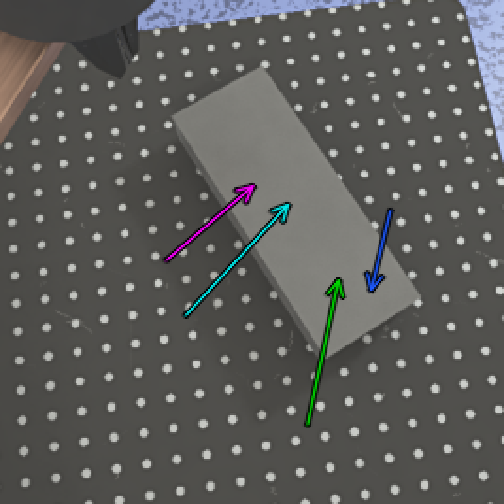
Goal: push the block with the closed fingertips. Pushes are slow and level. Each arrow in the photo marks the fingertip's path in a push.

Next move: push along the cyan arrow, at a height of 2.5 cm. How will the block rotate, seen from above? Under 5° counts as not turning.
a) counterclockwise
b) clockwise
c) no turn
c
